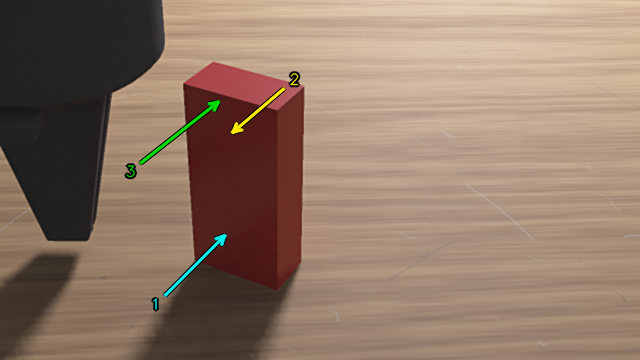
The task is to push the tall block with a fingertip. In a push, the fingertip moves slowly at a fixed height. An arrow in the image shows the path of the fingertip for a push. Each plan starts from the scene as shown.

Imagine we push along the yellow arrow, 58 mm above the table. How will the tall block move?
It starts to tip over.

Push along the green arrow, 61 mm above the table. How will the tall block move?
It starts to tip over.
